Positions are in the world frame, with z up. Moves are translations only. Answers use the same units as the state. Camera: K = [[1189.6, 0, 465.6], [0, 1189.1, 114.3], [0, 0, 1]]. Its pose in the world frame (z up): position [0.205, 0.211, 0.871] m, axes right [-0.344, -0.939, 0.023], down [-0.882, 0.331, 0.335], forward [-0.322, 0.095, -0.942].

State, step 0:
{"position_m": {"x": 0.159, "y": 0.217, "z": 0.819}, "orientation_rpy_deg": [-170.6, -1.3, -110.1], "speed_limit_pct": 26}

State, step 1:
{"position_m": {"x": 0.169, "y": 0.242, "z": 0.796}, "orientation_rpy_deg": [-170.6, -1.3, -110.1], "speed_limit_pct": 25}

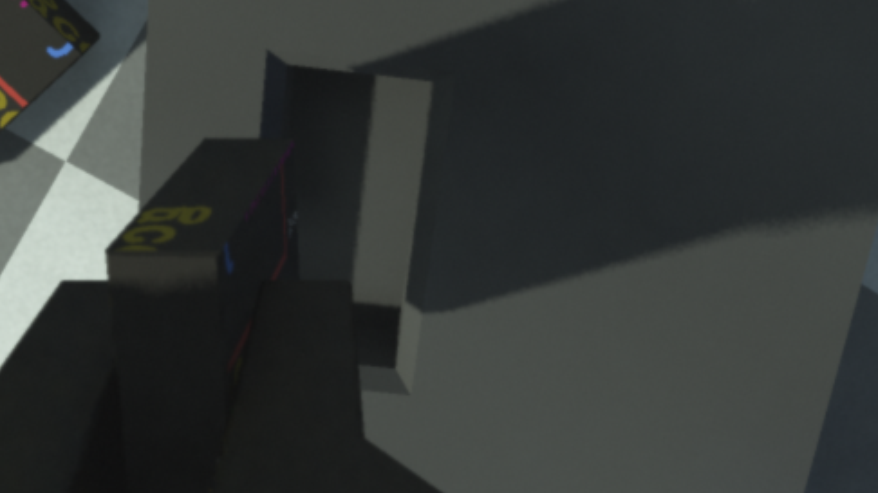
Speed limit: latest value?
25%

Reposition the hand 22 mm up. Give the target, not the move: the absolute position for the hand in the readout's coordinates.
{"x": 0.169, "y": 0.242, "z": 0.818}

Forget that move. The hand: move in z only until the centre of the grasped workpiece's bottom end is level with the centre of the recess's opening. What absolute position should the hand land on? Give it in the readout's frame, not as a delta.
{"x": 0.169, "y": 0.242, "z": 0.787}

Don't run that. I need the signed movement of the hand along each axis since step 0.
{"x": 0.010, "y": 0.025, "z": -0.023}
